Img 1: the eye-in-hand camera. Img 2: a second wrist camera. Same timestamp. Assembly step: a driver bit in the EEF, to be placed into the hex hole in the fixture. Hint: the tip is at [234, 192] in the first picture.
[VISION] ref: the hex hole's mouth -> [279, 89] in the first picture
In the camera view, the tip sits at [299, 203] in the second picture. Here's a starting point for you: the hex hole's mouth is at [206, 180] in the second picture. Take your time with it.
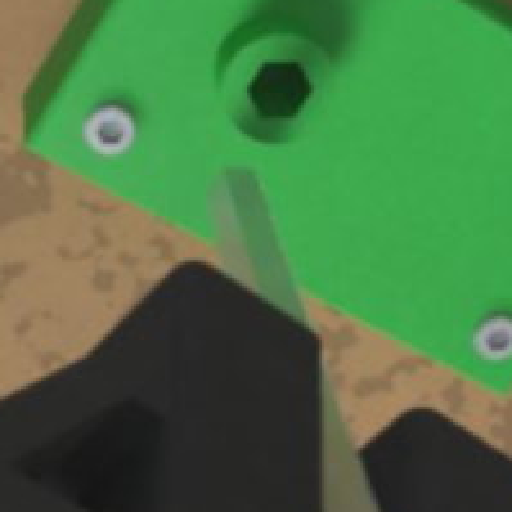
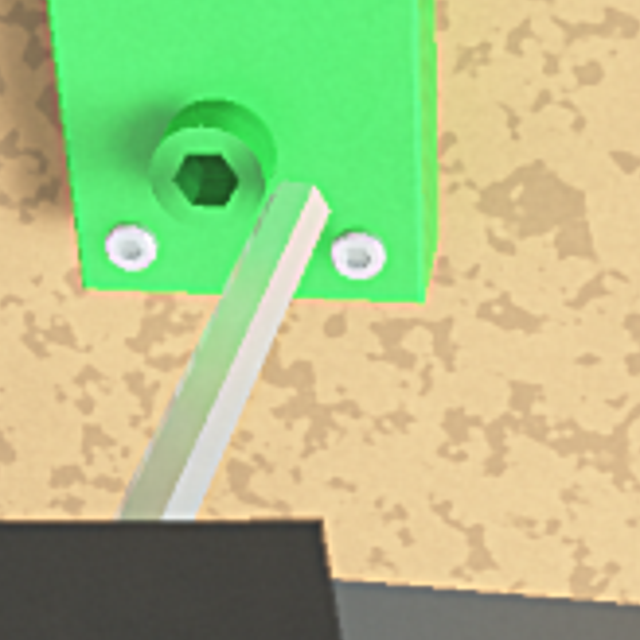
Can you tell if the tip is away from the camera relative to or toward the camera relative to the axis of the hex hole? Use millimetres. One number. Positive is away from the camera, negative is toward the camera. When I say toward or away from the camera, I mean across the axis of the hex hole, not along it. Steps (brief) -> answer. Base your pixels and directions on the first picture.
The first picture: tip at [234, 192], hex hole at [279, 89]
The second picture: tip at [299, 203], hex hole at [206, 180]
Let g be the gap along the axis, d the offset away from the first picture's camera, and s the offset to the right in the first picture
s ≈ -6.5 mm
In the first picture it looks 6.5 mm out along the axis: 0.38 g + 0.92 d + 0.05 s = 6.5
In the second picture it looks -1.4 mm out along the axis: 0.5 g - 0.84 d - 0.19 s = -1.4
Solving: g = 4.2 mm, d = 5.7 mm
Answer: +5.7
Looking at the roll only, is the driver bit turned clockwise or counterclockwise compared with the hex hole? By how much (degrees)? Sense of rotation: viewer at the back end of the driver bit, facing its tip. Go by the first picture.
Clockwise, 5 deg
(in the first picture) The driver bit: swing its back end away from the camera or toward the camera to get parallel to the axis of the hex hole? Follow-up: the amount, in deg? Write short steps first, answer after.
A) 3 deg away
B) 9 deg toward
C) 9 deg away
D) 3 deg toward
If it were straight, the driver bit would be seen about 25° from end-on
It's seen about 16° from end-on
Its back end leans 25 - 16 = 9° toward the camera, so its tip points away from the camera
Answer: C
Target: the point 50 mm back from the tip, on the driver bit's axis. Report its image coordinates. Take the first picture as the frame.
[307, 436]
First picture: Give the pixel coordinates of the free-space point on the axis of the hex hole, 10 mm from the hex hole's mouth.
[298, 134]
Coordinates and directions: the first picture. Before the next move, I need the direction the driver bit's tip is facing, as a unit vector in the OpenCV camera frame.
[-0.09, -0.26, 0.96]
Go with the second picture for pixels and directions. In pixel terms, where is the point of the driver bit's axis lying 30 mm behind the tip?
[186, 445]
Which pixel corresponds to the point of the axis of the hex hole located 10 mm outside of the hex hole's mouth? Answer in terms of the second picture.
[180, 237]
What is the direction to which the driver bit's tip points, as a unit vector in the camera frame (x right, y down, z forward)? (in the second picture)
[0.34, -0.59, 0.73]
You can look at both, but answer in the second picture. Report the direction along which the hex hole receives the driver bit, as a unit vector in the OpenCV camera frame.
[0.26, -0.50, 0.83]
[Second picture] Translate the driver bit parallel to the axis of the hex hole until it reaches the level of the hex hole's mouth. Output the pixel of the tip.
[307, 179]
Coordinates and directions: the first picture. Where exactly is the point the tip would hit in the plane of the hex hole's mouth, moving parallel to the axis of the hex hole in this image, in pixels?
[228, 172]
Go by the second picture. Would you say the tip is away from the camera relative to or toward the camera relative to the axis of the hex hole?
Toward
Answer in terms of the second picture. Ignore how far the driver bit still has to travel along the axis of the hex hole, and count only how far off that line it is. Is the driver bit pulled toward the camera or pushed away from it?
pulled
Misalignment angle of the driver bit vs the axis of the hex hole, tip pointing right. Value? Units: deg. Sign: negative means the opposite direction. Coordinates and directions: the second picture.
+3
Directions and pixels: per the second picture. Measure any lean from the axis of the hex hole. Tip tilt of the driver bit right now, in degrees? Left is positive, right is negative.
-3°
